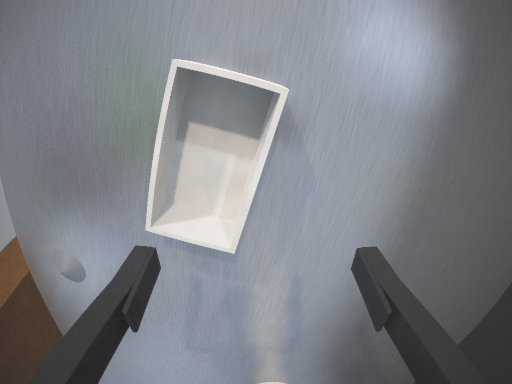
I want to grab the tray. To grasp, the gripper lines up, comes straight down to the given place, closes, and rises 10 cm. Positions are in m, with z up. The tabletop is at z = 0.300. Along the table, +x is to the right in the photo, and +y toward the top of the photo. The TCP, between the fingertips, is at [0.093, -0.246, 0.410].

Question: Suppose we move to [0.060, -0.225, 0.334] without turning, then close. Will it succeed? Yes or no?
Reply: Yes
